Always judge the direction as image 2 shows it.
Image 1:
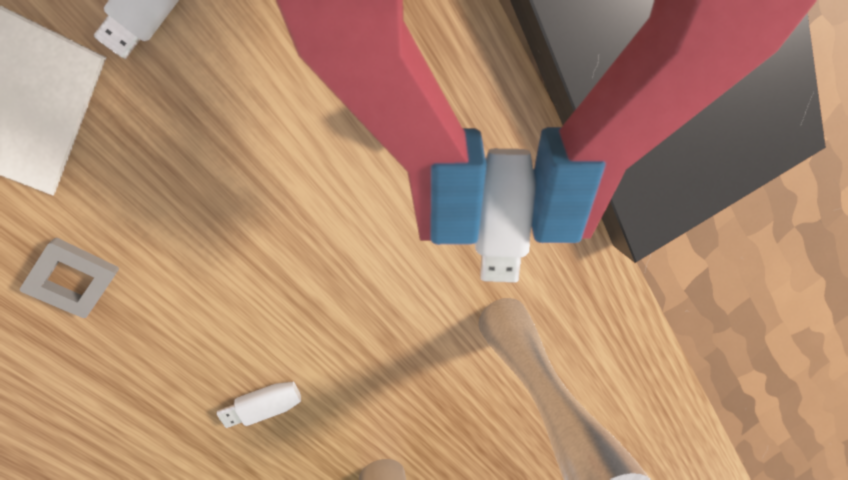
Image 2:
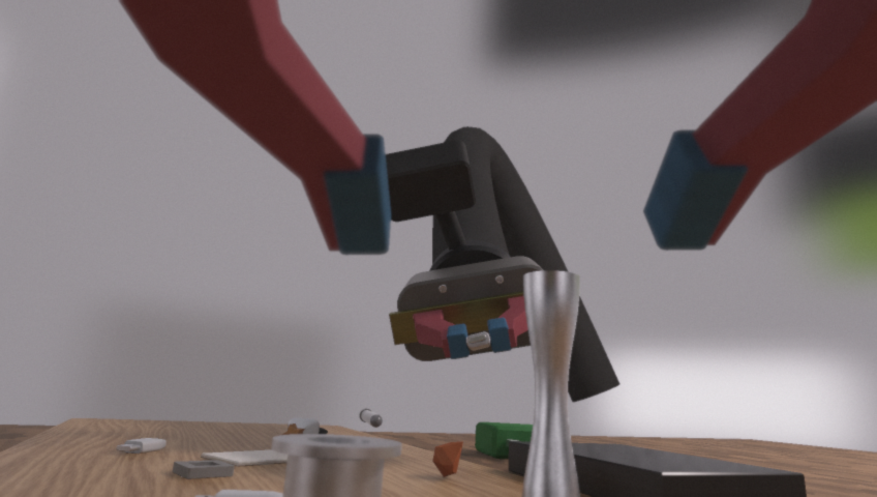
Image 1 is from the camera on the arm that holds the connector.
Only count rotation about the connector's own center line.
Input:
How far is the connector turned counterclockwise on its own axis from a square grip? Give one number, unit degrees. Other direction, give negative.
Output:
+5
